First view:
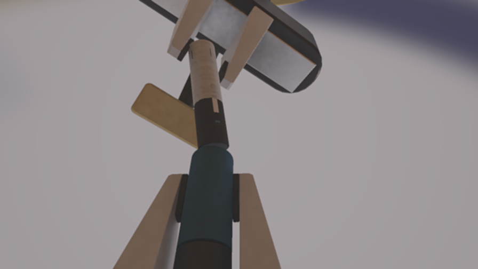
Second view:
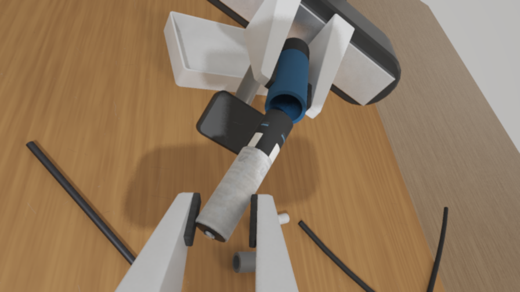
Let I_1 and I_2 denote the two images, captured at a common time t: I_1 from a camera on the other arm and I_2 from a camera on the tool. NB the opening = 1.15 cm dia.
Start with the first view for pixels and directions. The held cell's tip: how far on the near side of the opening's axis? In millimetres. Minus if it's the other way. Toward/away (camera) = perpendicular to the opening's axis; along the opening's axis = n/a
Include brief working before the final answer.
The first view: tip at (213, 148), opening at (212, 160)
The second view: tip at (279, 119), opening at (285, 108)
Let g be the gap along the axis, d the offset away from the first view's camera, and s the offset to the right in the first view
s ≈ 0.1 mm
In the first view it looks 4.0 mm out along the axis: 0.73 g - 0.68 d = 4.0
In the second view it looks -1.3 mm across the axis (right is positive): 0.39 d + 0.92 s = -1.3
Solving: g = 2.2 mm, d = -3.6 mm
Answer: 3.6
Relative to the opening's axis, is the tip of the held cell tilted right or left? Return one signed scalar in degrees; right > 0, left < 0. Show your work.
Tip at (213, 148)
30 mm back along its center line: (204, 76)
If it were straight, that would be at (218, 97)
The difference has a component of 14.9 px left
At about 2.55 px/mm, that's 14.9 / 2.55 = 5.8 mm
Its back end leans asin(5.8 / 30) = 11° that way, so its tip points right
Answer: 11
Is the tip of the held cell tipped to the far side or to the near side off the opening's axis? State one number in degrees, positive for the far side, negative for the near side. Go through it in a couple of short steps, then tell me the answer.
Tip at (213, 148)
30 mm back along its center line: (204, 76)
If it were straight, that would be at (218, 97)
The difference has a component of 23.1 px to the near side
At about 2.17 px/mm, that's 23.1 / 2.17 = 10.6 mm
Its back end leans asin(10.6 / 30) = 21° that way, so its tip points to the far side
Answer: 21
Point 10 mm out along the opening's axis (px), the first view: (214, 140)
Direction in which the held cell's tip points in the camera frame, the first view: [0.15, 0.89, -0.43]
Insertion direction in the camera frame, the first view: [0.00, 0.66, -0.75]
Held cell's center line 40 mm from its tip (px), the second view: (217, 220)
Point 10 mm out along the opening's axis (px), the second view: (282, 126)
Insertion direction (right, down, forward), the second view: [0.14, -0.66, 0.74]
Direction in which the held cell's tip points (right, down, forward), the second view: [0.46, -0.74, 0.49]
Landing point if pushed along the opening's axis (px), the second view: (280, 116)
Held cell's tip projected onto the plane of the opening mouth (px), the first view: (213, 153)
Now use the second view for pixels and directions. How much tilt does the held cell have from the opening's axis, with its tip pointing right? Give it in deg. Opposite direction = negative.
18
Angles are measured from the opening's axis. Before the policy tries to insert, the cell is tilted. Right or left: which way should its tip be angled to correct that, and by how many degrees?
Left, 18 degrees
